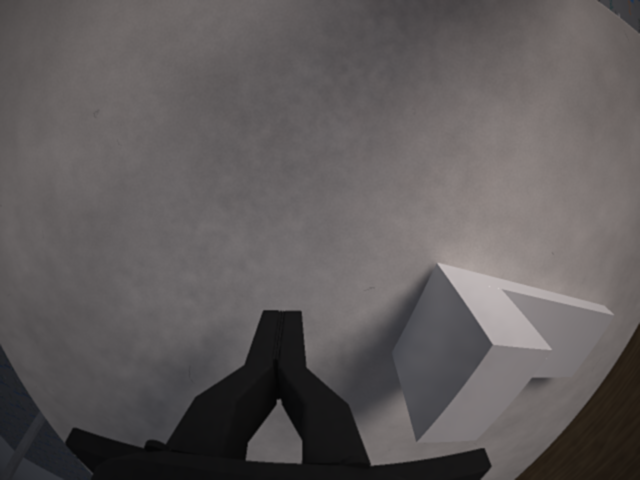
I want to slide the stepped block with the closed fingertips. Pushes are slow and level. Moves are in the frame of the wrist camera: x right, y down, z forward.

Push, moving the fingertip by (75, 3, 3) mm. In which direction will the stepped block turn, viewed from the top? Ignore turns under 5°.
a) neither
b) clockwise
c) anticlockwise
b
